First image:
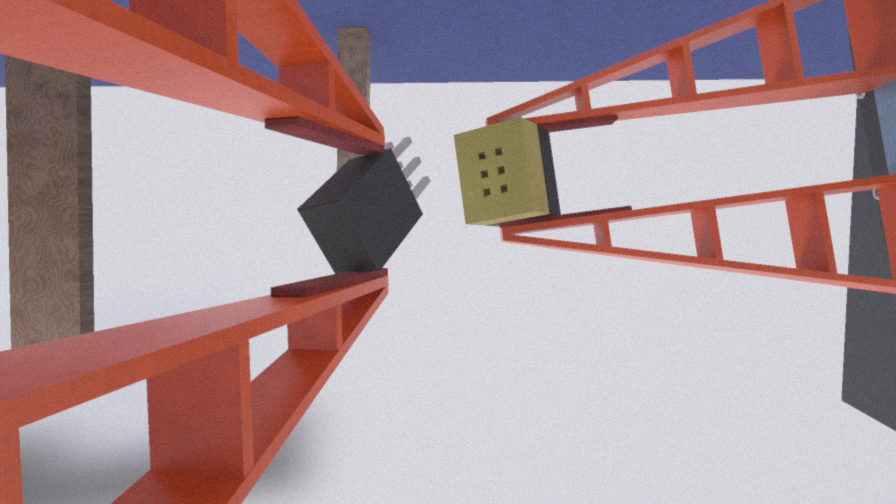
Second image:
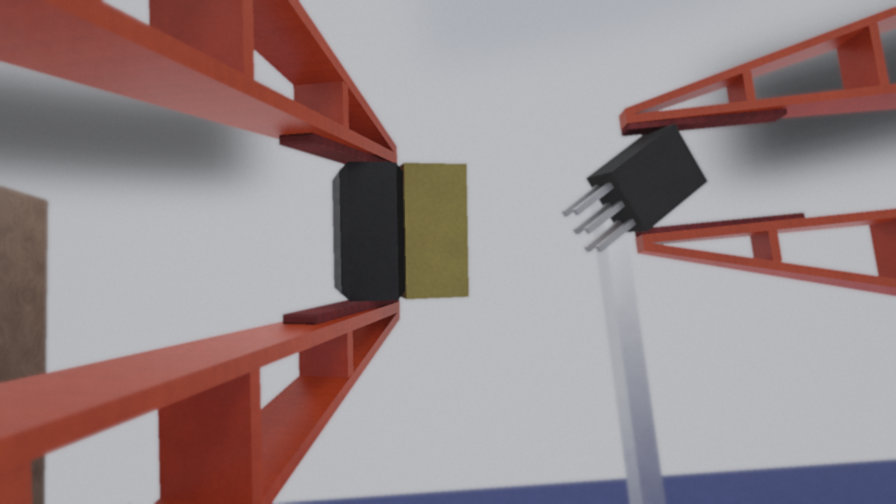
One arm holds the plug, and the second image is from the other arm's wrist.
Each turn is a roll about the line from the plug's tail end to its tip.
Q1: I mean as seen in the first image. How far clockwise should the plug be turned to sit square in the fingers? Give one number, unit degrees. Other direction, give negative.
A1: 9

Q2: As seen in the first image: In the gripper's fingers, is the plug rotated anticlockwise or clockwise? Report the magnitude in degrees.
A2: anticlockwise, 9°
